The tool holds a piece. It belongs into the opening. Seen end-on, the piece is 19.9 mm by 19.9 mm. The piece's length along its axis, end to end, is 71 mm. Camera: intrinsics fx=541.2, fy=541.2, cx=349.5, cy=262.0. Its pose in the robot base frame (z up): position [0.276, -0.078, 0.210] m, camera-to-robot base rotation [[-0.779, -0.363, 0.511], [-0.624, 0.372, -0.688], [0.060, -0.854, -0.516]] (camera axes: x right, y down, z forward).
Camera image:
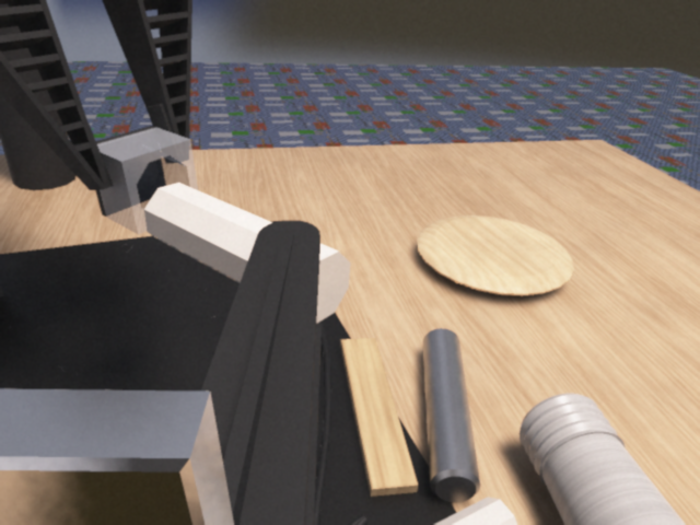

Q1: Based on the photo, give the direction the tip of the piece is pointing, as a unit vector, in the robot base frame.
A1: [1.00, 0.00, -0.02]
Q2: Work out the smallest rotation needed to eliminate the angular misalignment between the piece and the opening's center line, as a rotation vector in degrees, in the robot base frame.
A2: [0, 0, 0]
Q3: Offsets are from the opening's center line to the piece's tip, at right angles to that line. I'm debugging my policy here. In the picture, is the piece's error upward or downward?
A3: Downward
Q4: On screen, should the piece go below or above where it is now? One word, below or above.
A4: above
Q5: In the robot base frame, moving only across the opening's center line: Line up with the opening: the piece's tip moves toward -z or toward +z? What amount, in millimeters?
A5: 2.7 mm +z
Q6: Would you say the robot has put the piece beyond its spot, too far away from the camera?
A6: No
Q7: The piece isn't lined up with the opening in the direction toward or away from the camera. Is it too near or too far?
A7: Too near
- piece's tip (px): [171, 212]
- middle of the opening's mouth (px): [164, 186]
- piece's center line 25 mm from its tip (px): [218, 235]
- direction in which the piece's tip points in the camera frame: [-0.78, -0.34, 0.52]
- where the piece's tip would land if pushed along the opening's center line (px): [145, 200]
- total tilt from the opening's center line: 0 degrees
